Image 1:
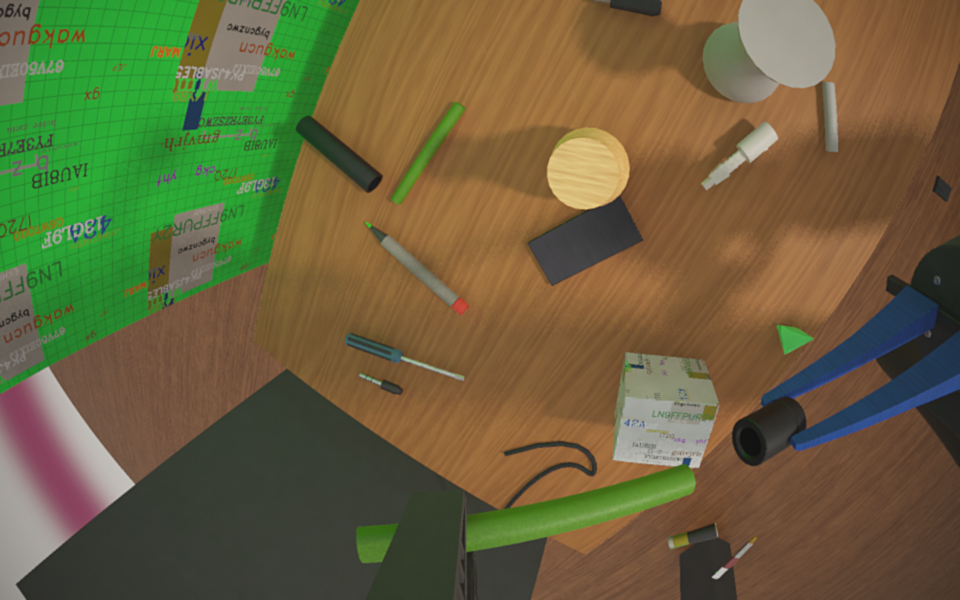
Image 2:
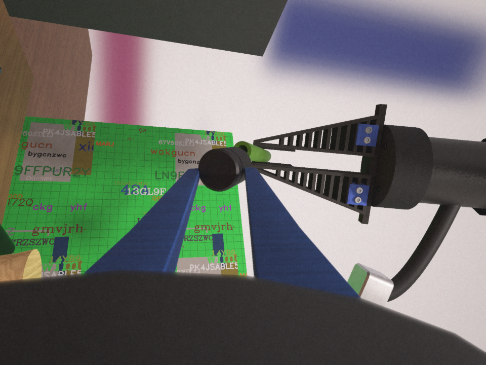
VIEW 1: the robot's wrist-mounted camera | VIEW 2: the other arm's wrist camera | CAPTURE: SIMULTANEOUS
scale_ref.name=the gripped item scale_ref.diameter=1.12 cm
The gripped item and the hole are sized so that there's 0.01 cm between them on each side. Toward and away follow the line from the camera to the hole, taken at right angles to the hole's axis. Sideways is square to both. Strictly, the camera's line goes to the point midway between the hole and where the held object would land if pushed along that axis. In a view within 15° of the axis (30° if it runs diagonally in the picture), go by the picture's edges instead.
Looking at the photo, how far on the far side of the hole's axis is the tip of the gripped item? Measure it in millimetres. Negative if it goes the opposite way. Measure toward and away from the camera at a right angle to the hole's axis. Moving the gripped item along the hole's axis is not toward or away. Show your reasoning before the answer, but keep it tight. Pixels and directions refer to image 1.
Image 1: tip at [685, 479], hole at [748, 442]
Image 2: tip at [242, 150], hole at [233, 165]
Let g be the gap along the axis, d the offset away from image 1's camera, and s the offset downward in image 1
s ≈ 1.4 mm
In image 1 it looks 24.8 mm out along the axis: 0.76 g + 0.65 d = 24.8
In image 2 it looks -6.9 mm across the axis (down is positive): -0.97 d - 0.26 s = -6.9
Solving: g = 26.9 mm, d = 6.7 mm
Final answer: 6.7
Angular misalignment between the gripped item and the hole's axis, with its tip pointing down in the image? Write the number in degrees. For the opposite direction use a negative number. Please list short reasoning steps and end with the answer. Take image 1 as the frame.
Tip at [685, 479]
50 mm back along its center line: [551, 517]
If it were straight, that would be at [553, 532]
The difference has a component of 14.7 px up in the image
At about 3.12 px/mm, that's 14.7 / 3.12 = 4.7 mm
Its back end leans asin(4.7 / 50) = 5° that way, so its tip points down in the image
Final answer: 5
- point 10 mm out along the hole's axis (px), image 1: [729, 453]
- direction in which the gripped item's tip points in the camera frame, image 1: [0.98, -0.09, 0.16]
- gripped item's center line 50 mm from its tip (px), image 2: [255, 153]
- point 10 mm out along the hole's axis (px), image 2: [238, 163]
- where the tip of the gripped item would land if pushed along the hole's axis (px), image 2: [229, 152]
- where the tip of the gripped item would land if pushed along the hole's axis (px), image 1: [739, 451]
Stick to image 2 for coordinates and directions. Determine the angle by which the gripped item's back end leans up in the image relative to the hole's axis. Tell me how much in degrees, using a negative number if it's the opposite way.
-4
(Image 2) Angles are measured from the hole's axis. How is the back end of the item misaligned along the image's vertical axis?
Tilted down
